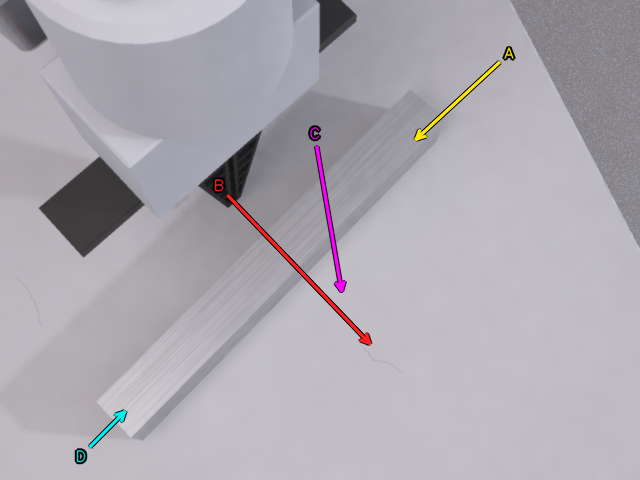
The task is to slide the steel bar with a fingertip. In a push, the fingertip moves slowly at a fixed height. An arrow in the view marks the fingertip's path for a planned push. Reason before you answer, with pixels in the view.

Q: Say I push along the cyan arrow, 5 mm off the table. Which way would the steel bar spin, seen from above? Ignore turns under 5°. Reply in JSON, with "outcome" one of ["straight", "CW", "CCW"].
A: Center of mass: (278, 262)
Path: (90, 446) to (124, 412)
Looking along the push, its line passes 3 mm left of the center of mass.
That leaves almost no lever to turn it.
Answer: {"outcome": "straight"}
